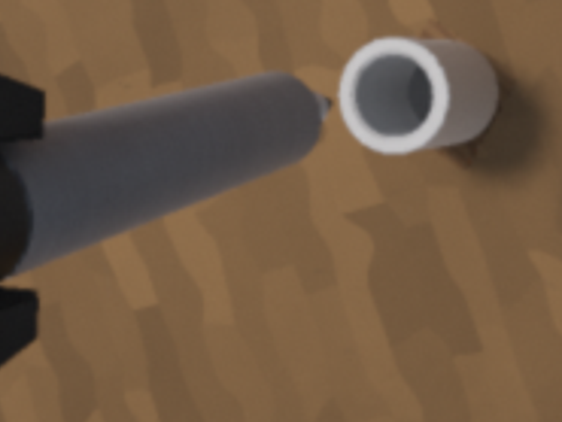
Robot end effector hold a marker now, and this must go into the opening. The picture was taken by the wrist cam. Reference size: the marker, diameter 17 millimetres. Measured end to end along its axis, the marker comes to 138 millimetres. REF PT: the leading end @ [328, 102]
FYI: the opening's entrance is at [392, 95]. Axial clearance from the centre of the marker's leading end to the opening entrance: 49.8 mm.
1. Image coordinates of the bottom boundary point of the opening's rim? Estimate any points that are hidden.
[395, 137]
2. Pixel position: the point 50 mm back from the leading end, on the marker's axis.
[226, 134]
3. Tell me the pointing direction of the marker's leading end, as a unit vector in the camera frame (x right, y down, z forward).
[0.35, -0.05, 0.93]
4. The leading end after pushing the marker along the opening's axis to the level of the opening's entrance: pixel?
[411, 96]
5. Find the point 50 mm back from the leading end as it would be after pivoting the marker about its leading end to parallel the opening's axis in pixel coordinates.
[212, 111]
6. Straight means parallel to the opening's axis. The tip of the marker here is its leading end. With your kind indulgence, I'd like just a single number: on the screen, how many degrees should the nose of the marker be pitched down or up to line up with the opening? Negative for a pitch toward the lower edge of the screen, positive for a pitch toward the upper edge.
-4°
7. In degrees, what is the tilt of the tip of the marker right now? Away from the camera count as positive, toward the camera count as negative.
+2°
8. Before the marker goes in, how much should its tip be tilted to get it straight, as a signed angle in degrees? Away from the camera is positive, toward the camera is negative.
-2°
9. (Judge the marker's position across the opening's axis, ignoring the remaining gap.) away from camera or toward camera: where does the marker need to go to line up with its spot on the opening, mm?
away from camera, 4.5 mm
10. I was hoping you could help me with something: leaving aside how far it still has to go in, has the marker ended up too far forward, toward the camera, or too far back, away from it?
forward
